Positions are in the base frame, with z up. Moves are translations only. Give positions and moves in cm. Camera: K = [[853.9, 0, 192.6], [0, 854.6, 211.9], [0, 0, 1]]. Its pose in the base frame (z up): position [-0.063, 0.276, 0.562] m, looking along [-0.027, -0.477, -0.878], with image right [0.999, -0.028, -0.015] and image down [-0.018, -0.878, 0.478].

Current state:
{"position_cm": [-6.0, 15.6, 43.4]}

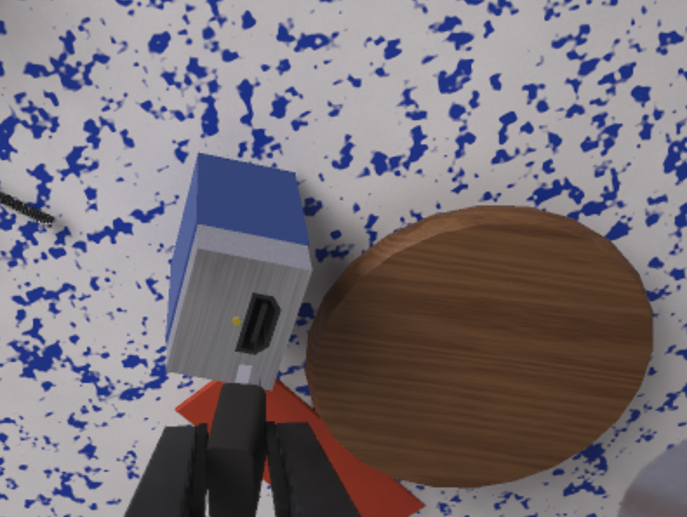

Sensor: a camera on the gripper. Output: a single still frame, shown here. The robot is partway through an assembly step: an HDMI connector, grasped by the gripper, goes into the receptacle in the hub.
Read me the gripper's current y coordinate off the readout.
15.6 cm
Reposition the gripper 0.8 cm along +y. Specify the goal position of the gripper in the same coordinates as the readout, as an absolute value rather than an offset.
[-6.0, 16.4, 43.4]
